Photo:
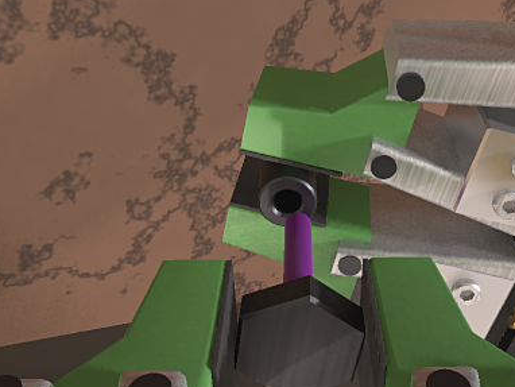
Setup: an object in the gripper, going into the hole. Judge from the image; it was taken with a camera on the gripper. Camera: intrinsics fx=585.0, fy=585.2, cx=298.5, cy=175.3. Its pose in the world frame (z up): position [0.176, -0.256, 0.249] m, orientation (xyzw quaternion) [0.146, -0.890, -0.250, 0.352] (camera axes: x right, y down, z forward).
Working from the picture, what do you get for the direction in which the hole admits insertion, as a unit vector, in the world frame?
[-0.55, -0.12, -0.82]
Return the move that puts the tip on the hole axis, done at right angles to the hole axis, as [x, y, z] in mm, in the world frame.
[3.2, -3.0, -1.7]
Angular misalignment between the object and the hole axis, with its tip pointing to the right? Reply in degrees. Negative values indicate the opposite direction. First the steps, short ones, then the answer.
Tip at (298, 223)
30 mm back along its center line: (298, 348)
If it were straight, that would be at (299, 348)
The difference has a component of 1.2 px to the left
At about 7.21 px/mm, that's 1.2 / 7.21 = 0.2 mm
Its back end leans asin(0.2 / 30) = 0° that way
Final answer: 0
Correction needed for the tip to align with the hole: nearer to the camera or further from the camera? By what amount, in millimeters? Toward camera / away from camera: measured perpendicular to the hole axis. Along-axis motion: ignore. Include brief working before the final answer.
Tip at (298, 223), hole at (287, 203)
Gap along the axis ≈ 0.2 mm
Pushed straight in, it lands at (298, 223)
Its miss has a component of 19.5 px further from the camera
Scale that way ≈ 4.58 px/mm
Offset = 19.5 / 4.58 = 4.3 mm
Final answer: 4.3 mm nearer
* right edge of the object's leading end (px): (311, 223)
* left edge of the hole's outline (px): (272, 203)
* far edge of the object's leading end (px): (297, 234)
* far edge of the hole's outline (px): (287, 215)
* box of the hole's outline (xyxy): [272, 191, 301, 215]
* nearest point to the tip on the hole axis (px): (287, 204)
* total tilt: 0°
